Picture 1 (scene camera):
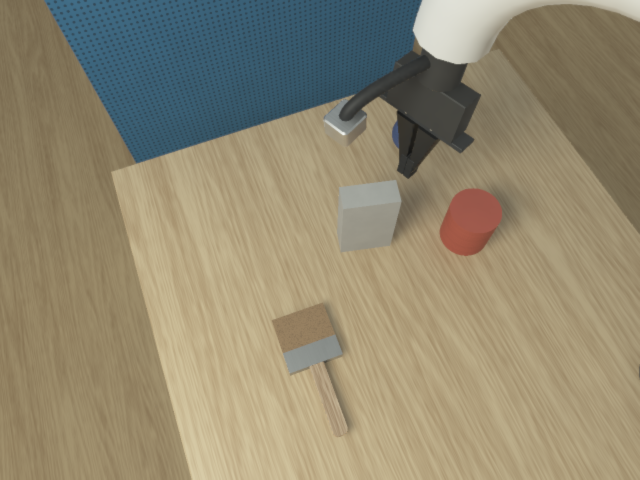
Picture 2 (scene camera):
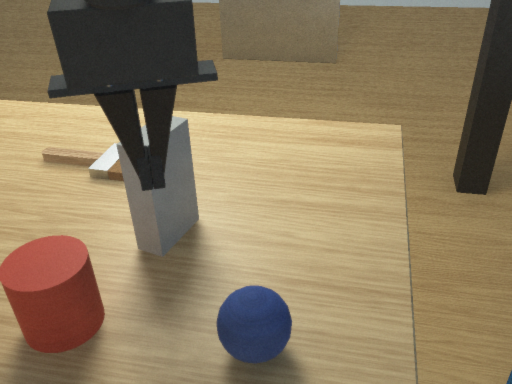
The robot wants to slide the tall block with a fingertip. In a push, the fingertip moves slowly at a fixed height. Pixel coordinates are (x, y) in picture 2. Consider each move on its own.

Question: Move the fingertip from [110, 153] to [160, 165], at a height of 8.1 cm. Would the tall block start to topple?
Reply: Yes.

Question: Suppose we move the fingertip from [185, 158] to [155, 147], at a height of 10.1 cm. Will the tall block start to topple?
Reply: Yes.
